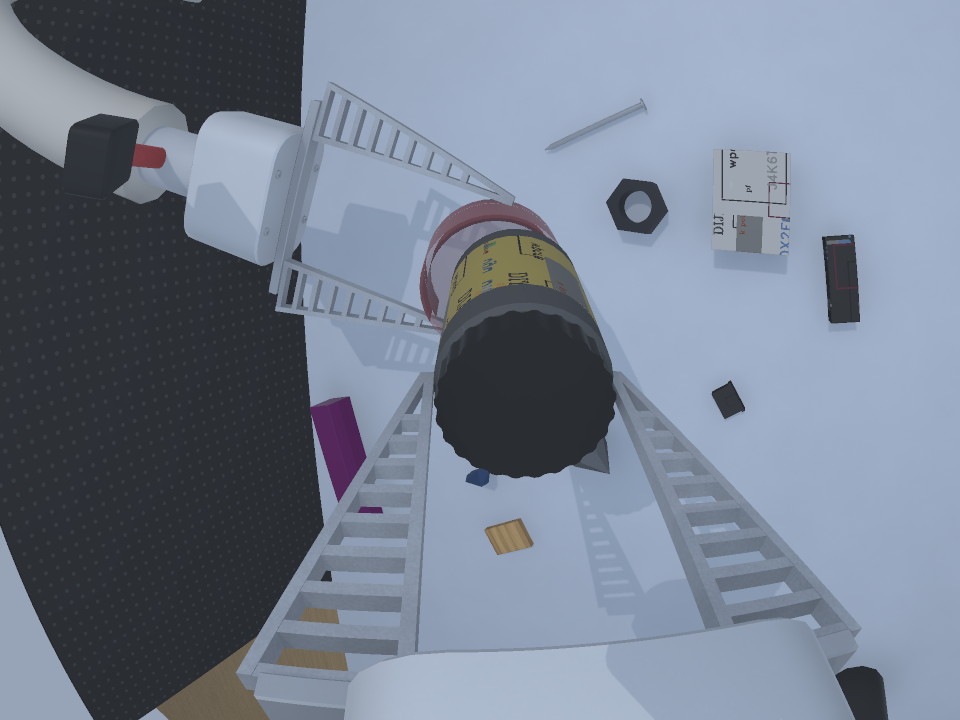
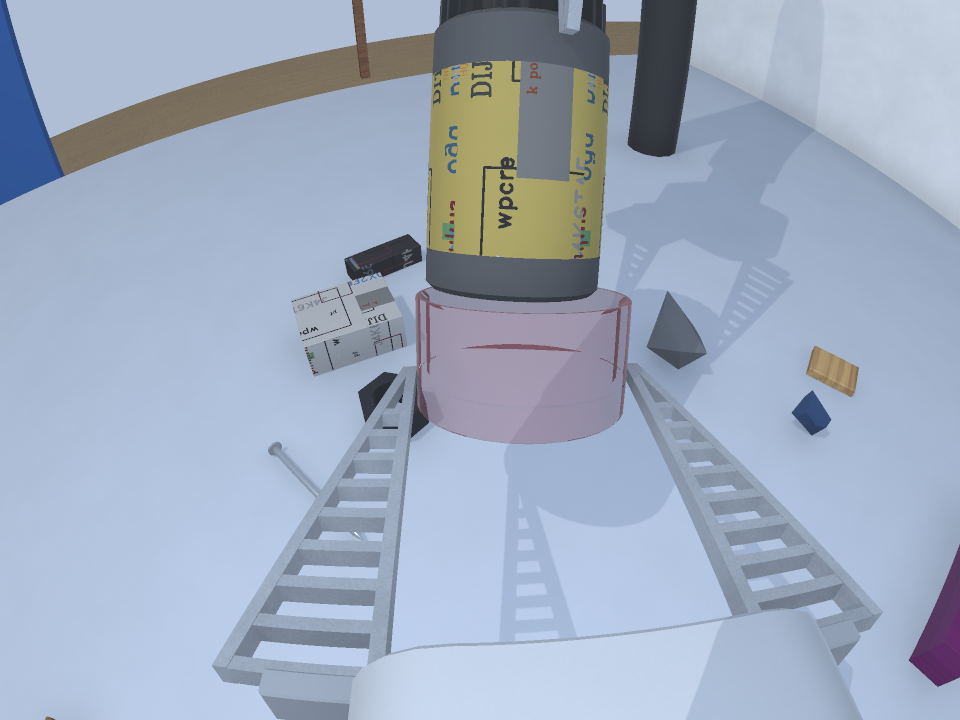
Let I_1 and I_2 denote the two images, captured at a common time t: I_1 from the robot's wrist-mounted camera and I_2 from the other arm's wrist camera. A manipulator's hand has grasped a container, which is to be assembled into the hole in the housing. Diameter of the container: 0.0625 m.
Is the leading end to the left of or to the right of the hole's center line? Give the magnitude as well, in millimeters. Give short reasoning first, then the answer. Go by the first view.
Leading end at [514, 288], hole at [495, 289]
Gap along the axis ≈ 1.2 mm
Pushed straight in, it lands at [514, 287]
Its miss has a component of 18.7 px to the right
Scale that way ≈ 2.01 px/mm
Offset = 18.7 / 2.01 = 9.3 mm
So: 9.3 mm right

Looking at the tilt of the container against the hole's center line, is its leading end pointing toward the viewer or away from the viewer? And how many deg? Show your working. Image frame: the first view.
If it were straight, the container would be seen about 21° from end-on
It's seen about 22° from end-on
Its back end leans 22 - 21 = 1° away from the viewer, so its leading end points toward the viewer
So: 1° toward

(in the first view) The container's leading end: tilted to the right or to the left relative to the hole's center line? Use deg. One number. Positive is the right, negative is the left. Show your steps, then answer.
Leading end at [514, 288]
50 mm back along its center line: [518, 333]
If it were straight, that would be at [522, 330]
The difference has a component of 4.1 px to the left
At about 2.43 px/mm, that's 4.1 / 2.43 = 1.7 mm
Its back end leans asin(1.7 / 50) = 2° that way, so its leading end points to the right
So: 2
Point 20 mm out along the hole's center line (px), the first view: [497, 304]
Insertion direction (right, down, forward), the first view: [-0.01, -0.47, 0.89]
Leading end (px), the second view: [511, 286]
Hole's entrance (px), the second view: [523, 293]
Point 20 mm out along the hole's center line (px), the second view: [525, 237]
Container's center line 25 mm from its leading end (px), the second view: [514, 218]
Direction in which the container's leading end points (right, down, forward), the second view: [-0.04, 0.96, 0.29]
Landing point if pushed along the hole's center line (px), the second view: [511, 290]
